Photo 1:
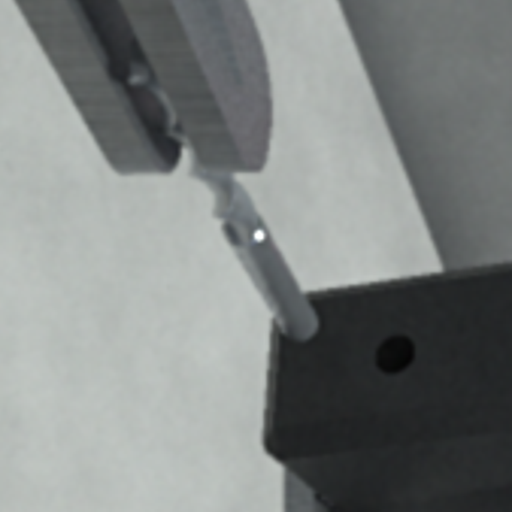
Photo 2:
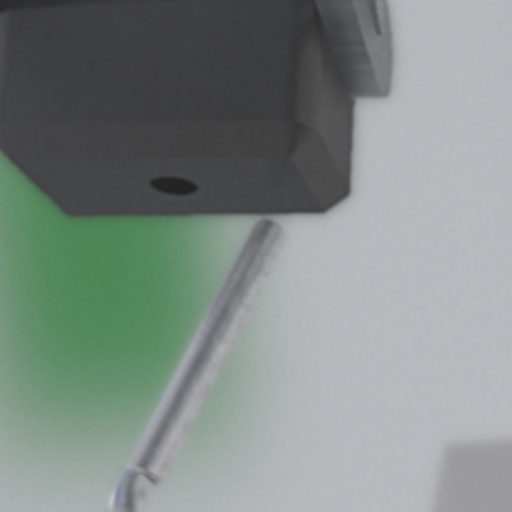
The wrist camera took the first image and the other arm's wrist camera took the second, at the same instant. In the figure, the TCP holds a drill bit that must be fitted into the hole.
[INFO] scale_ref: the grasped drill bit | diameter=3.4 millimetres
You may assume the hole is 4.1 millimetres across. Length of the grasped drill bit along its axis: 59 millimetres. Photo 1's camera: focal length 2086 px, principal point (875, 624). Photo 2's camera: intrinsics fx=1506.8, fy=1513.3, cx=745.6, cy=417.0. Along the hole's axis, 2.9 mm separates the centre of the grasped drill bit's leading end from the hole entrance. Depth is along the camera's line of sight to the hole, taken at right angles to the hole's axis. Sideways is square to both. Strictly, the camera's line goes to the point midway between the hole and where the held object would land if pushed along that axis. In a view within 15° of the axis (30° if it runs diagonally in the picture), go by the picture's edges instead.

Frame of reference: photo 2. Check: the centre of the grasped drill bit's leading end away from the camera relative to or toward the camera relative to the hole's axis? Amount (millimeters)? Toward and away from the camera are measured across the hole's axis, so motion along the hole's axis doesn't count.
0 mm
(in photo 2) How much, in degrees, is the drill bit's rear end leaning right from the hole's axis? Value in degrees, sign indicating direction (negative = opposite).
-21
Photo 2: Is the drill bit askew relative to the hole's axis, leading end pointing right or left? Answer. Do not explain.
Right
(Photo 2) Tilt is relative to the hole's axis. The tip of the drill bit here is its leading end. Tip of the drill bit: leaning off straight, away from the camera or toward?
Away
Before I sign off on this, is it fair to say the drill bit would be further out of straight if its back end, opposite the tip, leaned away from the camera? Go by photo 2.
No
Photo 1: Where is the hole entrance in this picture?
(395, 354)
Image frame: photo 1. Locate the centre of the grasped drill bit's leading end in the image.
(300, 324)
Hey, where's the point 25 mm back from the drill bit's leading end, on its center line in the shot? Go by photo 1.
(246, 232)
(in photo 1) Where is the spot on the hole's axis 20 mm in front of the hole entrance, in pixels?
(290, 249)
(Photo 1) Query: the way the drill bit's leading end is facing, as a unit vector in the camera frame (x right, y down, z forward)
[-0.10, 0.16, 0.98]
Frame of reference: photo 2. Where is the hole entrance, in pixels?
(174, 186)
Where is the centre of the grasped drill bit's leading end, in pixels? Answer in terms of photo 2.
(273, 226)
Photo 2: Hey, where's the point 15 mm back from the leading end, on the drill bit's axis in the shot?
(201, 363)
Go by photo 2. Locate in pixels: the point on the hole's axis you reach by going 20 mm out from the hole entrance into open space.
(156, 398)
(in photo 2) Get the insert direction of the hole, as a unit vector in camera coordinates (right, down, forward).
[-0.02, -0.96, 0.26]
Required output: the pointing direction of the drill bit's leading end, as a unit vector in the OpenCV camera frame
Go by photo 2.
[0.28, -0.85, 0.43]
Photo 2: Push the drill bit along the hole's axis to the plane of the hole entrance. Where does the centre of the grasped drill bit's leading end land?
(275, 197)
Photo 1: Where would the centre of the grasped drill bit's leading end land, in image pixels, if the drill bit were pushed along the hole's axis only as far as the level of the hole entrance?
(314, 338)
